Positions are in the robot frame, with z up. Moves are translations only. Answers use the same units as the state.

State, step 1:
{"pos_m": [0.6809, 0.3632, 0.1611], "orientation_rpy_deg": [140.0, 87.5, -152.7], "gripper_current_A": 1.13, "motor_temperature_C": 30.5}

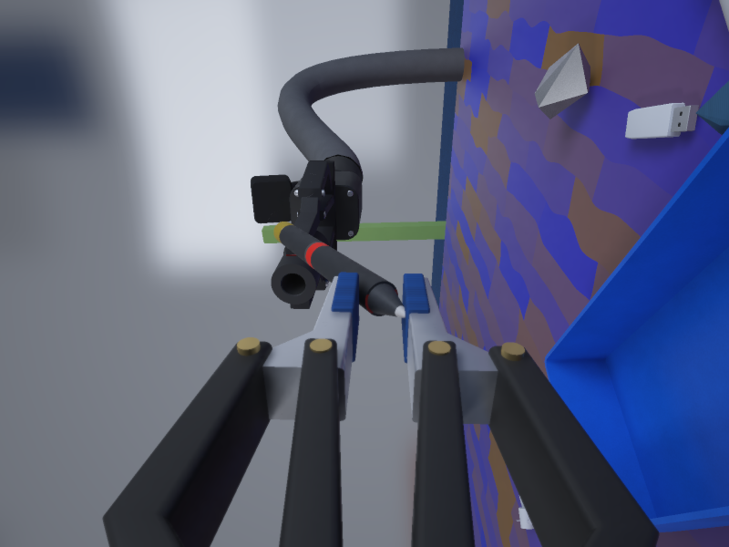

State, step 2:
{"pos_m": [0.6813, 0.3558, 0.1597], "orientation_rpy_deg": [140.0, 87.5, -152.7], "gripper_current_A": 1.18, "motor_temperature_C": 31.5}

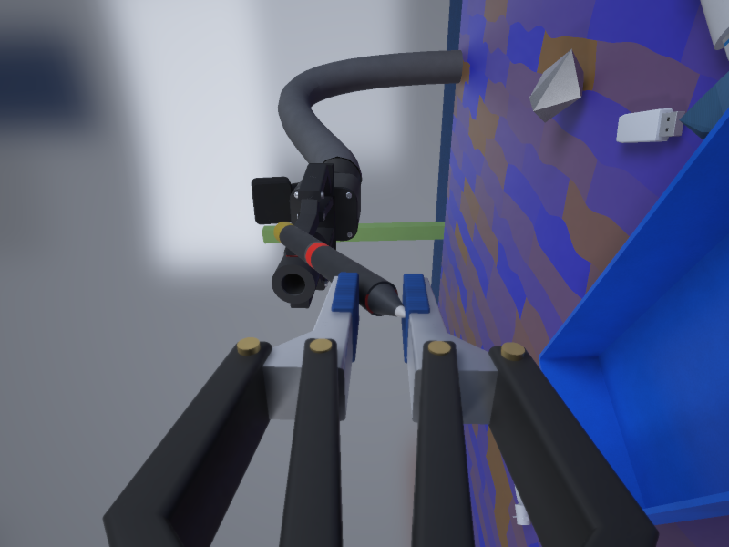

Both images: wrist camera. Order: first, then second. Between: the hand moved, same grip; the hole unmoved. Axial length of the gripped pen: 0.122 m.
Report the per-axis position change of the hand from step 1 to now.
[0.0004, -0.0074, -0.0014]
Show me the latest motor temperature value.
31.5 C
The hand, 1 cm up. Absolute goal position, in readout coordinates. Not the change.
[0.6813, 0.3558, 0.1697]
